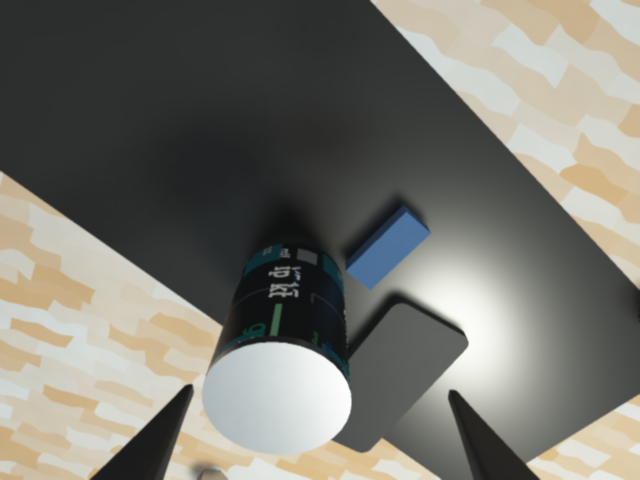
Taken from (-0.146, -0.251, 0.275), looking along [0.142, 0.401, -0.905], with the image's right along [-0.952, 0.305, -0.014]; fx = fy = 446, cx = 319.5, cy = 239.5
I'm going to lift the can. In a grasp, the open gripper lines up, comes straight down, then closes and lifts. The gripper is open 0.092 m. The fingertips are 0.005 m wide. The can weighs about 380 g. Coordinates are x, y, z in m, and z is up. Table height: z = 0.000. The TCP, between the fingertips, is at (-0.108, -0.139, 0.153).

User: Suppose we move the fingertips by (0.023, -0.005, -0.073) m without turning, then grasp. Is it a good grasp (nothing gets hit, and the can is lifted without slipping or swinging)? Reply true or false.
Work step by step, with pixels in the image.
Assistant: Open fingertips: (186, 288) and (366, 292)
Their height above the table: 0.080 m
Way in: clear.
Between the pads: nothing. They close 0.006 m to the side of it.
Answer: false
